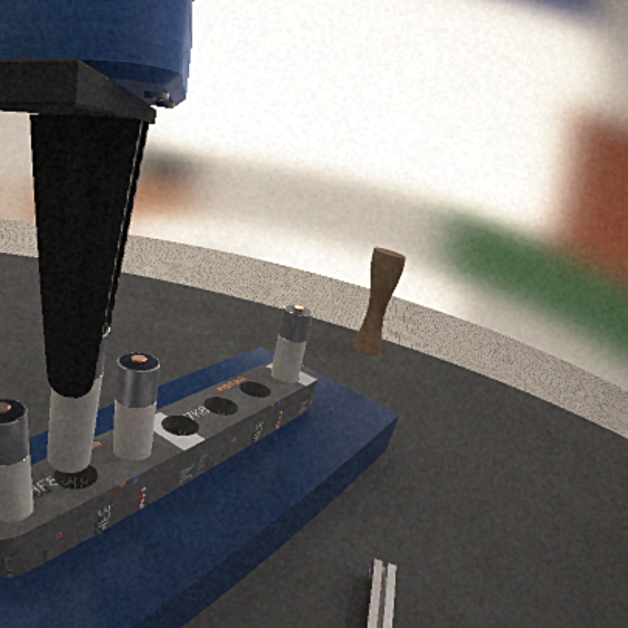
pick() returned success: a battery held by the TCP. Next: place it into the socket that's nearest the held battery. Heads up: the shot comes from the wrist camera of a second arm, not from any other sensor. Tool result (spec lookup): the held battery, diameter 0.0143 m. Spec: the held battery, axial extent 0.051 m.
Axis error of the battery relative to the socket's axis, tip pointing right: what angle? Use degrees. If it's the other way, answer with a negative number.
-5

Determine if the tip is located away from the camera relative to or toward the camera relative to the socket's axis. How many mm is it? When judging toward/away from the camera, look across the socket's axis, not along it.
toward, 2 mm

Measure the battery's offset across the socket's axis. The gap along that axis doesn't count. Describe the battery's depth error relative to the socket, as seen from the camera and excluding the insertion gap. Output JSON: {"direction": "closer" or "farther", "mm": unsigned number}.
{"direction": "closer", "mm": 2}

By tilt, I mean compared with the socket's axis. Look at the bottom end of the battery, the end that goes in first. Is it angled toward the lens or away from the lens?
away
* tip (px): x=68, y=457
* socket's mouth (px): x=75, y=475
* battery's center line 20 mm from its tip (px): x=73, y=411
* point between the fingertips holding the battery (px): x=77, y=380
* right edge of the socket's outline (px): x=98, y=475
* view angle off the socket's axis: 52°
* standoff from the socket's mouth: 9 mm
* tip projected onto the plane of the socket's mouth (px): x=68, y=478
